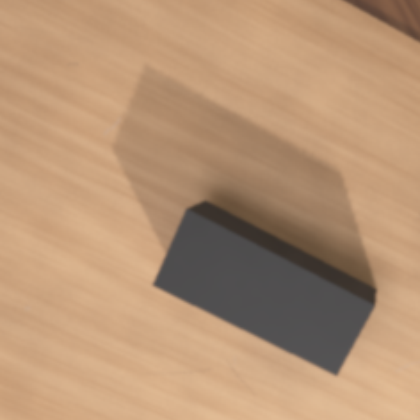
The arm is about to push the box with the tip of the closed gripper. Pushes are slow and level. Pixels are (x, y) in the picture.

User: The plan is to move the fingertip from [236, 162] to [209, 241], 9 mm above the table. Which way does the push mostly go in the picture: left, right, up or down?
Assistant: down

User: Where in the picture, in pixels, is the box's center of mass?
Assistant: [270, 287]

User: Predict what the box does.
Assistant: It slides, and turns counterclockwise by about 25° (seen from above).
